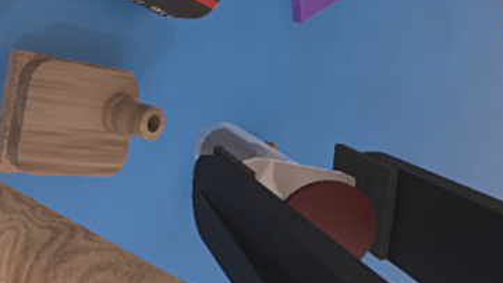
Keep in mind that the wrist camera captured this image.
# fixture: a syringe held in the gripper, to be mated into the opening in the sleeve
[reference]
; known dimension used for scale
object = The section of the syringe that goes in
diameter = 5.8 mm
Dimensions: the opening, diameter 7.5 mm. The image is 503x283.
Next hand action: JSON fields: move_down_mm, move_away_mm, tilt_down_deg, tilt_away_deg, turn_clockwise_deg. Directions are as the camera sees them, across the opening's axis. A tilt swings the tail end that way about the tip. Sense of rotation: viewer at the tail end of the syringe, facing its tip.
{"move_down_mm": 0.7, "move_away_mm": -3.1, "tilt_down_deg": -8, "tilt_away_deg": 34, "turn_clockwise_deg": 0}
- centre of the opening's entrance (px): [153, 123]
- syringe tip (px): [203, 135]
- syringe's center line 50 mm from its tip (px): [254, 174]
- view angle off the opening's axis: 48°
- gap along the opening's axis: 22 mm
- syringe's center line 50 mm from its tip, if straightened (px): [336, 171]
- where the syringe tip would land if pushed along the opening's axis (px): [159, 123]
